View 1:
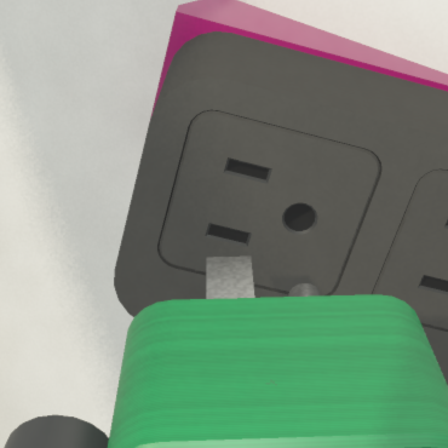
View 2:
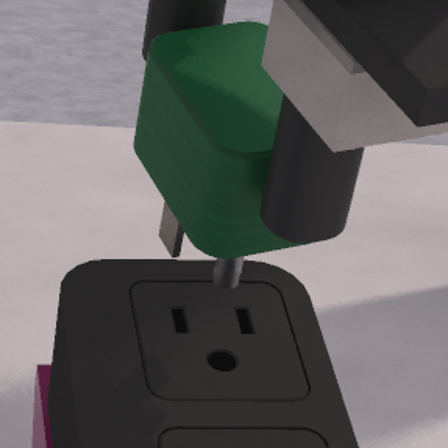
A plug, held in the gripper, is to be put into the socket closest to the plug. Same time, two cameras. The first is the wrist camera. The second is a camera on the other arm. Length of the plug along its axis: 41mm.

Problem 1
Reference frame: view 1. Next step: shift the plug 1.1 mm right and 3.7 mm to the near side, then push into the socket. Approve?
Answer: No. Swing the plug's tail end 3 degrees left, pivoting on its tip. Twist it 15 degrees clockwise, as seen from its tail end. Then make that move, and slide it straight in.
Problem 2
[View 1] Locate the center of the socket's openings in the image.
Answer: [266, 210]
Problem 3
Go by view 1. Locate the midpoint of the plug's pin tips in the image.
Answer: [264, 295]
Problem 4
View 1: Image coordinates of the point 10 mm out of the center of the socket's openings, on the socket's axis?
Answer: [268, 240]
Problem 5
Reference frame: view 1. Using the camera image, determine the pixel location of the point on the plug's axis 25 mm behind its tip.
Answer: [278, 421]
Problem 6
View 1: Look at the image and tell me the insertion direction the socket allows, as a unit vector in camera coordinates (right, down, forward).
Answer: [0.00, -0.40, 0.92]
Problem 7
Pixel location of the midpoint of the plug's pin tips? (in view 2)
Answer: [211, 260]
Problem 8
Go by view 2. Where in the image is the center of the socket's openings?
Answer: [216, 338]
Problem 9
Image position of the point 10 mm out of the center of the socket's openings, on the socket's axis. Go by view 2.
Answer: [224, 299]
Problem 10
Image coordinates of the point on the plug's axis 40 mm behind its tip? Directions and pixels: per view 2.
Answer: [247, 87]
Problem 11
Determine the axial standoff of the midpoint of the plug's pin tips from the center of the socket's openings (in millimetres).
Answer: 19.8 mm
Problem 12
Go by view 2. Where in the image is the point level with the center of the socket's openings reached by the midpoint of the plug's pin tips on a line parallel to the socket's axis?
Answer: [197, 338]
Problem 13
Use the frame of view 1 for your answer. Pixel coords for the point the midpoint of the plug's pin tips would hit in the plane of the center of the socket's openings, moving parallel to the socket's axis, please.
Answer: [261, 229]
